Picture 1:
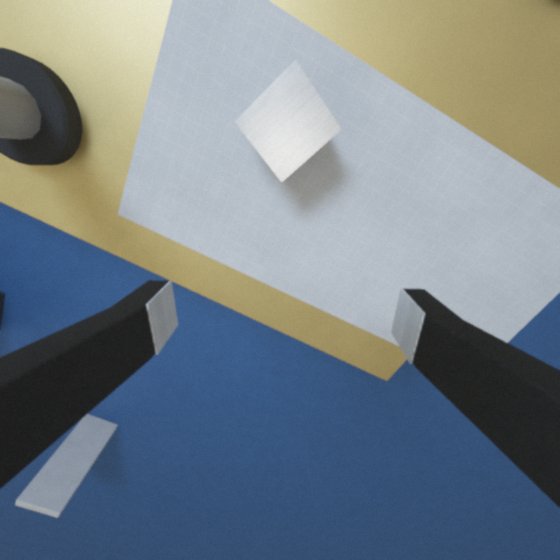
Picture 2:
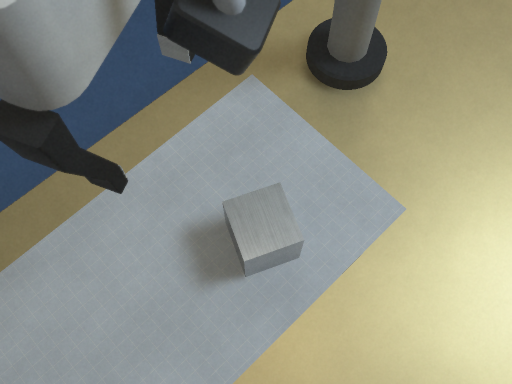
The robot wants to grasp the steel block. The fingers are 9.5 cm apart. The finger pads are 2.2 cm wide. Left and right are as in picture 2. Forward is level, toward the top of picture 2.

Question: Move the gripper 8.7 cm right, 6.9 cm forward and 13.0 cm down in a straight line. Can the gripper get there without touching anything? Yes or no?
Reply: Yes
